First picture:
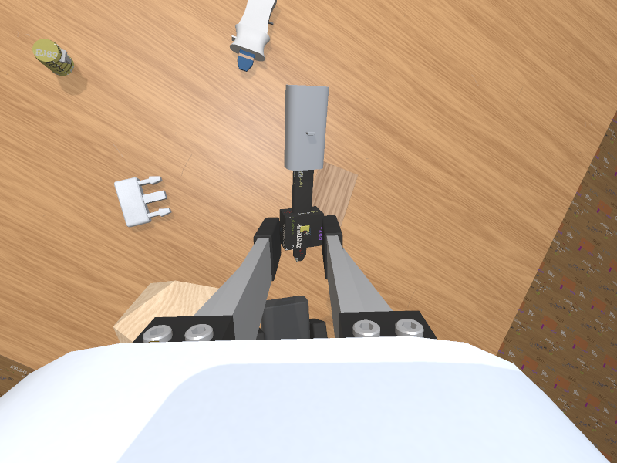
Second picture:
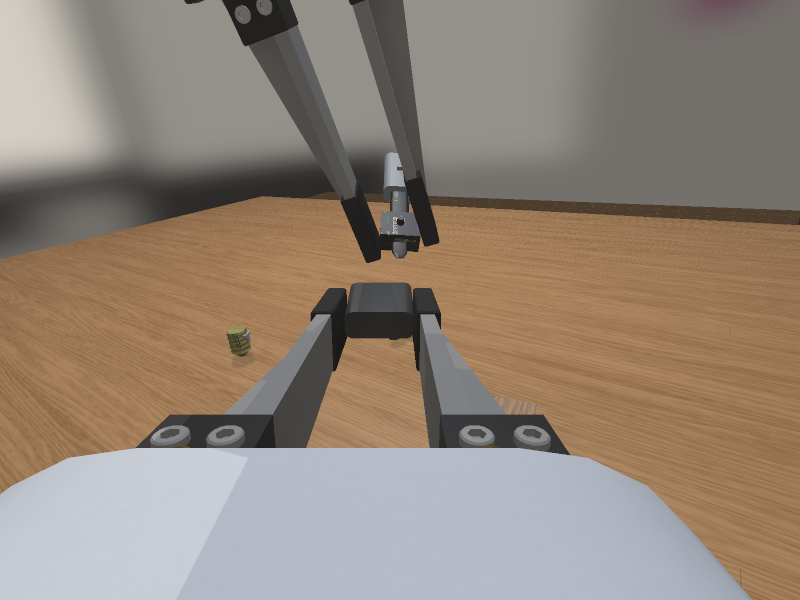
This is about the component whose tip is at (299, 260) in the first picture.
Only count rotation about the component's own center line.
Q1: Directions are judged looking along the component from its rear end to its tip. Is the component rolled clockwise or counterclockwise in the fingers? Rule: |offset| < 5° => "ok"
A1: Counterclockwise
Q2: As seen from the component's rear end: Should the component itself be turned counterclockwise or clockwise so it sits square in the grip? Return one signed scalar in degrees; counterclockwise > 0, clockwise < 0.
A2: -21
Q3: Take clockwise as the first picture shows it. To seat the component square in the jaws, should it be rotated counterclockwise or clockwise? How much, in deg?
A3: Clockwise, 21°
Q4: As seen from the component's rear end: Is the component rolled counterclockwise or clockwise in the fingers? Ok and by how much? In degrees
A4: Counterclockwise, 21°
